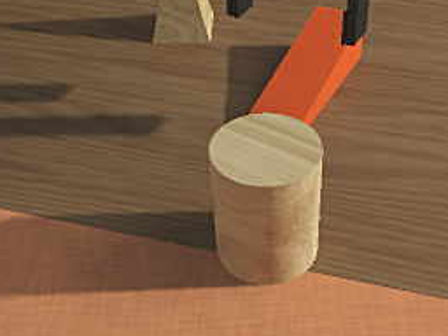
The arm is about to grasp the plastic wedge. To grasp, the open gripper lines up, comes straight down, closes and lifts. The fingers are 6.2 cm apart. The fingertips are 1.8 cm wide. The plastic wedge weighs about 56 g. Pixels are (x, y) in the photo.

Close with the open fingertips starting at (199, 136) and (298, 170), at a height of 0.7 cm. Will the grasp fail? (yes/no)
yes
